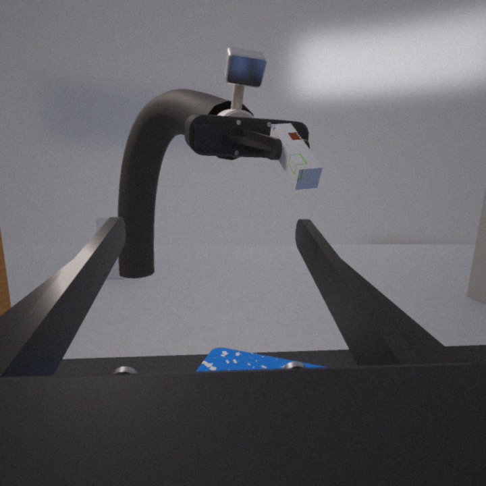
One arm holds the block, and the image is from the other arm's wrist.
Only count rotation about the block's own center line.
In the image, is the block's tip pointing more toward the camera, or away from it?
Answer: Toward
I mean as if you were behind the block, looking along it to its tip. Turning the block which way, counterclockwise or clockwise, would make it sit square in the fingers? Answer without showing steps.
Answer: Counterclockwise
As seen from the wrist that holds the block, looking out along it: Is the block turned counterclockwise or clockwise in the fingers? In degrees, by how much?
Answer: Clockwise, 6.9°
